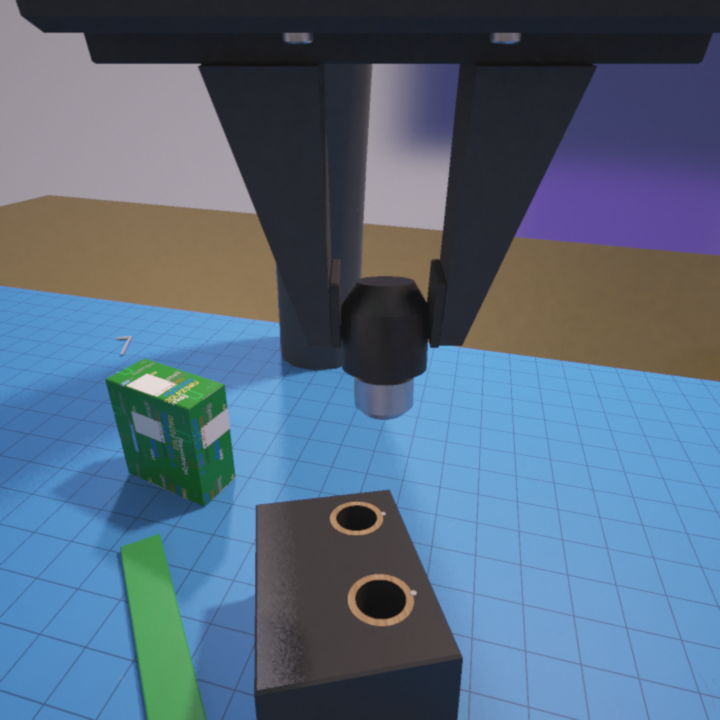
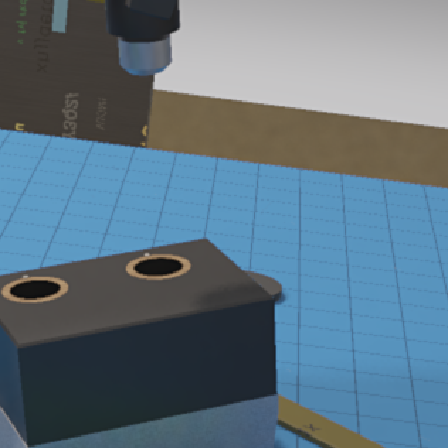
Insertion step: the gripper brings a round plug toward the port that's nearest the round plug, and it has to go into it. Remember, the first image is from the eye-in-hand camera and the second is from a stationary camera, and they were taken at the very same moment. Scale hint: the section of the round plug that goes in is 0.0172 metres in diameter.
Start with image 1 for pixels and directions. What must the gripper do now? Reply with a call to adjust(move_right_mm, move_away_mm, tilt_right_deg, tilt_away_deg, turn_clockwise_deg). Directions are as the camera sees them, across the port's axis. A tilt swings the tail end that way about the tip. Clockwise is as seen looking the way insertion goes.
adjust(0.0, 0.1, 0, 0, 0)
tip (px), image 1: (383, 411)
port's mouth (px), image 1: (380, 598)
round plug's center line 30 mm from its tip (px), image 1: (384, 310)
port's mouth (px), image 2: (158, 266)
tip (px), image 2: (146, 70)
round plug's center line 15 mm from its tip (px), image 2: (143, 25)
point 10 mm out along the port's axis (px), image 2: (156, 240)
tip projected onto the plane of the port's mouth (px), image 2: (158, 266)
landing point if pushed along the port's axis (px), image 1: (380, 598)
